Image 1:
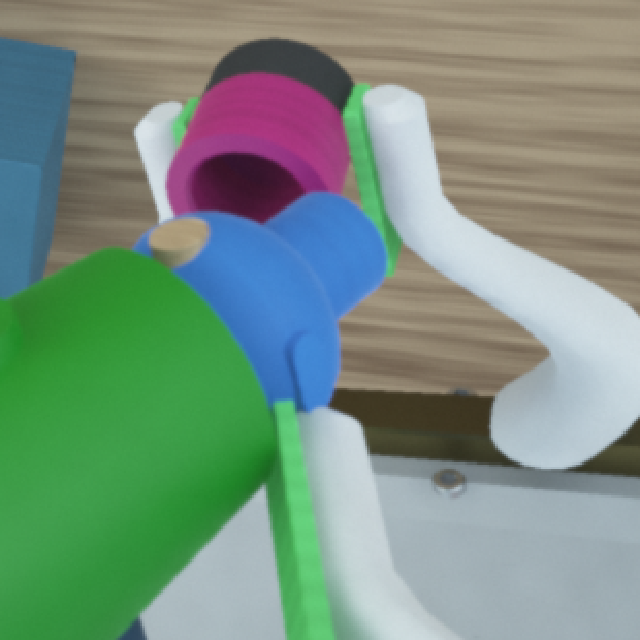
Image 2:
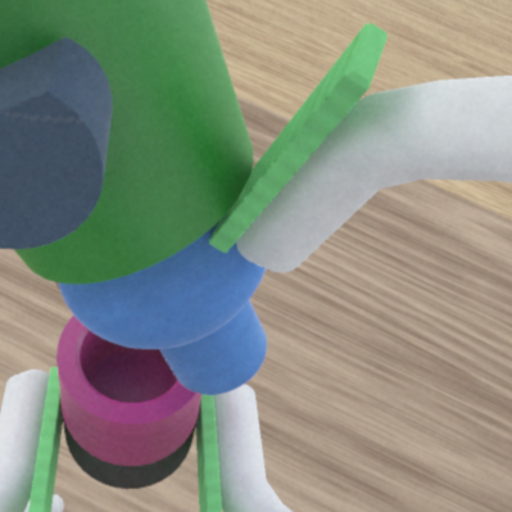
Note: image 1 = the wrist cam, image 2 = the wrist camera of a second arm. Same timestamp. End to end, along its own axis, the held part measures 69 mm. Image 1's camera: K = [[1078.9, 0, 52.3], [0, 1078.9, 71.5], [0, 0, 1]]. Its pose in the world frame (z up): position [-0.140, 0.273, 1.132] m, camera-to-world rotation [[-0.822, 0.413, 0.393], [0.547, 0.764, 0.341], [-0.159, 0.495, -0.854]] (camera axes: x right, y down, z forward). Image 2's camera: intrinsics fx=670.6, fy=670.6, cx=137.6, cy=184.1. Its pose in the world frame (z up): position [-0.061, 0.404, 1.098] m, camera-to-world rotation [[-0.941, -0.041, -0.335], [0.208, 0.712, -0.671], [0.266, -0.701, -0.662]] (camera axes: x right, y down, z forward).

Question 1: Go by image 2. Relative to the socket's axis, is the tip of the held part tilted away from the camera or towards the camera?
towards

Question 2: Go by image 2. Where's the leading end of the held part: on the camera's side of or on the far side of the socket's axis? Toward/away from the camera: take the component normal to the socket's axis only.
camera's side

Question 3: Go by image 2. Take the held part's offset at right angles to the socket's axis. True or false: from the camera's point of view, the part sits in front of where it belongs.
True

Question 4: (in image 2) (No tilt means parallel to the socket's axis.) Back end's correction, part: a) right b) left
a

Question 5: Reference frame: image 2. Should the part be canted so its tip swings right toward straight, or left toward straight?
Left

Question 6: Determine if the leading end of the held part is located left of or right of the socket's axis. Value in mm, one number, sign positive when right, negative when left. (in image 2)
13

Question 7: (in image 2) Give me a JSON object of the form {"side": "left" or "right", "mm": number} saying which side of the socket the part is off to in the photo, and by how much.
{"side": "right", "mm": 13}
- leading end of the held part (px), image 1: [341, 240]
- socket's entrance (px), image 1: [247, 202]
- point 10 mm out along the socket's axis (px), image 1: [229, 251]
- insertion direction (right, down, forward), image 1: [0.37, -0.55, 0.75]
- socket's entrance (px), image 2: [132, 352]
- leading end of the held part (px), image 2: [220, 355]
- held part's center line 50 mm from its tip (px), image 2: [65, 67]
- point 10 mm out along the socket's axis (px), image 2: [133, 315]
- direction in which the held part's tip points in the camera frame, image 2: [0.41, 0.77, 0.49]
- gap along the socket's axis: 5 mm
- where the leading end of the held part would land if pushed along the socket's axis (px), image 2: [217, 371]
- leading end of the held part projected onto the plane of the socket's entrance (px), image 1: [347, 216]
